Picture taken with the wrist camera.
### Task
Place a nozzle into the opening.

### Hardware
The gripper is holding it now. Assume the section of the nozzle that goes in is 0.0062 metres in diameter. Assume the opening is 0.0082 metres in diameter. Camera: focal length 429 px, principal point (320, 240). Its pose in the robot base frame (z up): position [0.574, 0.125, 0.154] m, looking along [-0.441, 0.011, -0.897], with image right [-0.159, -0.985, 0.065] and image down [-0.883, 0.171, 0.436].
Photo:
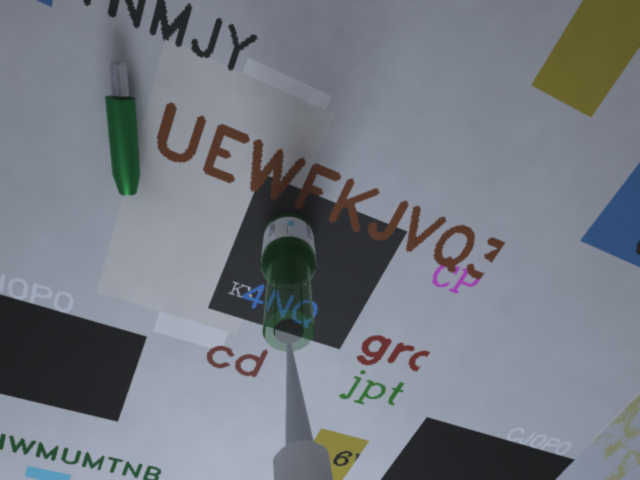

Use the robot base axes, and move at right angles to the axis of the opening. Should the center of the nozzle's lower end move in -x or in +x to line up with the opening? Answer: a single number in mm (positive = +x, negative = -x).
0
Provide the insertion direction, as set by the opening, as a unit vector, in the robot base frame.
[0.00, 0.00, -1.00]
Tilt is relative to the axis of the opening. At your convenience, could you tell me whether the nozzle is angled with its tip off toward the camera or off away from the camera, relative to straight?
Toward
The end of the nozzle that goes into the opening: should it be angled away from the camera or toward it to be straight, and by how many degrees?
Away from the camera, 6°
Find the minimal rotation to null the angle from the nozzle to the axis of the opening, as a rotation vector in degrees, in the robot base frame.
[-3, 7, 0]
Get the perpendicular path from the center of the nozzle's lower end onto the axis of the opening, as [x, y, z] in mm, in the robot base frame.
[-0.2, 0.1, 0.0]
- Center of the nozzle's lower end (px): (289, 344)
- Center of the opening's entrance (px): (288, 331)
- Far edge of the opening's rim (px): (288, 343)
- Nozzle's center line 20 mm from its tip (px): (296, 411)
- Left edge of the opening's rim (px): (273, 331)
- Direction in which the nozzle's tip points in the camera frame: [-0.14, -0.53, 0.84]
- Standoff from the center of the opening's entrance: 6 mm
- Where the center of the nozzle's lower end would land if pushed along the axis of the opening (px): (289, 330)
